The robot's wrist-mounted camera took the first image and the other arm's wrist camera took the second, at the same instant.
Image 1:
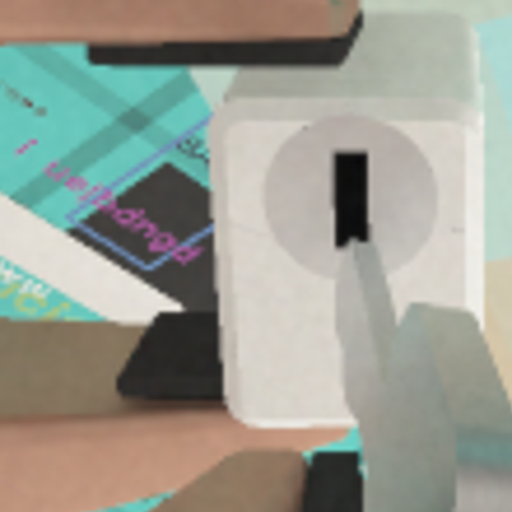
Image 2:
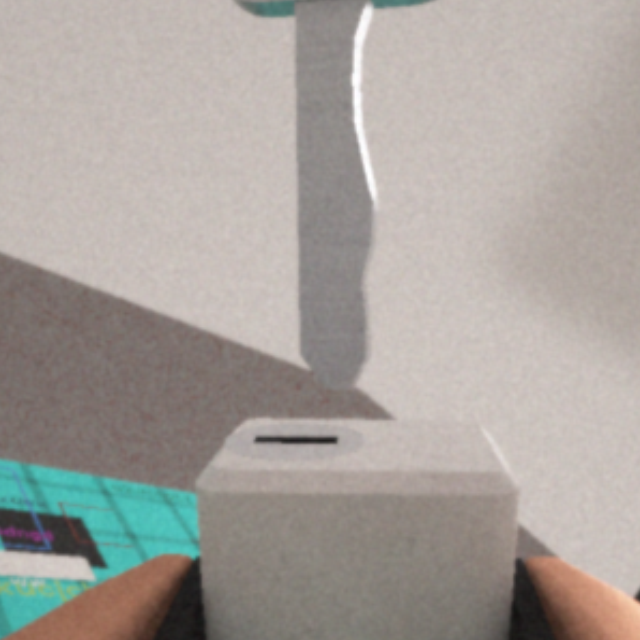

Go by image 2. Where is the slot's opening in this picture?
[296, 440]
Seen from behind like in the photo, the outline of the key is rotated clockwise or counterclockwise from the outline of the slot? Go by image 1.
clockwise
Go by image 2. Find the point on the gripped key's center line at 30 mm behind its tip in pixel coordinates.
[338, 23]
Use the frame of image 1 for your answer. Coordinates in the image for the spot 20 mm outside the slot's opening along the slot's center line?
[331, 296]
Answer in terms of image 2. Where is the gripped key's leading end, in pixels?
[340, 388]
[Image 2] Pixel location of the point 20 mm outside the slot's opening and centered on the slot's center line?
[290, 207]
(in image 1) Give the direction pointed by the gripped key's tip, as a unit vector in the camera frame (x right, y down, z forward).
[-0.17, -0.34, 0.93]
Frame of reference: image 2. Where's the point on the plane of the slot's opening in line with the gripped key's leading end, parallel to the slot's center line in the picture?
[340, 440]
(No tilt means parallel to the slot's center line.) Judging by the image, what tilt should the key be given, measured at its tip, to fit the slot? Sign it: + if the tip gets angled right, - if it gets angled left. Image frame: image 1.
7°
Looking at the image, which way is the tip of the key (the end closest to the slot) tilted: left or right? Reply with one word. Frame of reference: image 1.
left
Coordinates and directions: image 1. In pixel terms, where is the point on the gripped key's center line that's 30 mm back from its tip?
[390, 458]
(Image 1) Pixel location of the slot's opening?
[350, 199]
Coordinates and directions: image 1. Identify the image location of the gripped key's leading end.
[351, 273]
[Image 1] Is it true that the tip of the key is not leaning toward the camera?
Yes
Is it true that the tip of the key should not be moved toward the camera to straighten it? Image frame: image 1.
No
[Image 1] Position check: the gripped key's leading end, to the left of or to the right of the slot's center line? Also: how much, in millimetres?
right, 1.0 mm
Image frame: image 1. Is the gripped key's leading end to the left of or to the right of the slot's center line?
right
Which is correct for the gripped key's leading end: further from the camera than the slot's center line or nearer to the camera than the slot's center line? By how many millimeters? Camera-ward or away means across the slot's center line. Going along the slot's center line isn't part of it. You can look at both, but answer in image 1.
further, 3.9 mm
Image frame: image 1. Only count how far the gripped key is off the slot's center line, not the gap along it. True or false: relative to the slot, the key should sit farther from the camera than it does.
False
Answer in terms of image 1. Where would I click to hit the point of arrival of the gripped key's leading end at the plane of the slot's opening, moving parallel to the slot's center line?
[355, 251]
